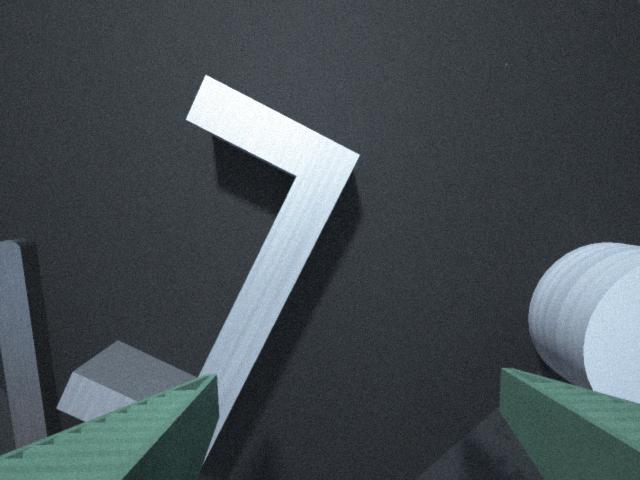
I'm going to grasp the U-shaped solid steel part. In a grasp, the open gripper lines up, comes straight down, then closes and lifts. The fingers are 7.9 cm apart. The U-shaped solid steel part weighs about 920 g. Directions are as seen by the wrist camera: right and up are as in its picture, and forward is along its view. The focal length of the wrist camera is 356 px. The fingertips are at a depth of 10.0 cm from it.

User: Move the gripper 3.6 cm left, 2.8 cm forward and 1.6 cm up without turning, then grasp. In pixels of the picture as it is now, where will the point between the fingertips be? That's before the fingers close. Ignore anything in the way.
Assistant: (249, 314)

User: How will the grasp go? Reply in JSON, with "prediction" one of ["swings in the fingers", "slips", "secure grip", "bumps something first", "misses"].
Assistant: {"prediction": "misses"}
